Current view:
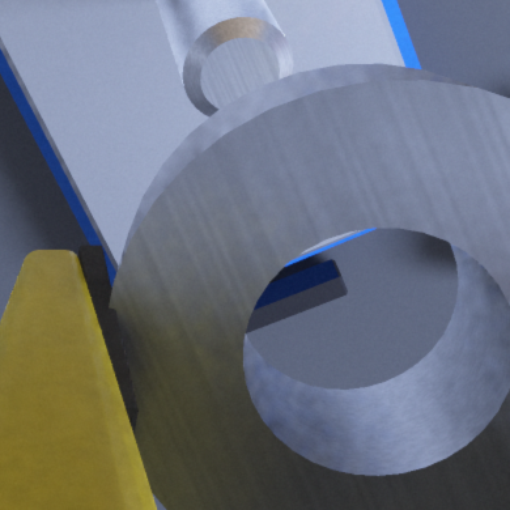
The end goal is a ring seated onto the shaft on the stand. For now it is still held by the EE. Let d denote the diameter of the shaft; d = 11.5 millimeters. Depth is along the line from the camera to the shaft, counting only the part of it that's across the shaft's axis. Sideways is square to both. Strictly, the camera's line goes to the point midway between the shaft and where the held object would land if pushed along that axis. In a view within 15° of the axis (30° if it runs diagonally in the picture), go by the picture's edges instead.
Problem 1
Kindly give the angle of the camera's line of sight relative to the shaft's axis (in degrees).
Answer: 21
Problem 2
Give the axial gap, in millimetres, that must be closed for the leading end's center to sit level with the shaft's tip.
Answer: 49.1 mm
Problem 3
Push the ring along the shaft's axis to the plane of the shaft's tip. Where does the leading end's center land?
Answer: (243, 69)
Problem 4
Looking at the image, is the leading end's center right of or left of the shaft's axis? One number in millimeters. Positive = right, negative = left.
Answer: 0.6
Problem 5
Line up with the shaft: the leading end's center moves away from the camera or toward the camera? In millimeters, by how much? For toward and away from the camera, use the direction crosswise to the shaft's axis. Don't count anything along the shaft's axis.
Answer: 0.4 mm away
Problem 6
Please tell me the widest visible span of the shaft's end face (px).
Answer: 82
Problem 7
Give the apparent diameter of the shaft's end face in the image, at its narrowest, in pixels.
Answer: 72
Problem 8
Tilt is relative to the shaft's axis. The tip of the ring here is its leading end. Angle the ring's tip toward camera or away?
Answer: toward
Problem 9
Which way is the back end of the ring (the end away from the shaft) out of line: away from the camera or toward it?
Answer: Toward it
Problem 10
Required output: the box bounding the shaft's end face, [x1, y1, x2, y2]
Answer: [200, 37, 279, 112]
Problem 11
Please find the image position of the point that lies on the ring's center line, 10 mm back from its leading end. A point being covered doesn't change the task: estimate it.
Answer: (360, 322)
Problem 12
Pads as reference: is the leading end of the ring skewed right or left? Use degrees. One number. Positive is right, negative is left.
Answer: 13
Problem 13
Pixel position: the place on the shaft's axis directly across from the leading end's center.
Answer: (338, 297)
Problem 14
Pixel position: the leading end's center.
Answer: (344, 289)
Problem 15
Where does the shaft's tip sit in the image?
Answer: (239, 75)
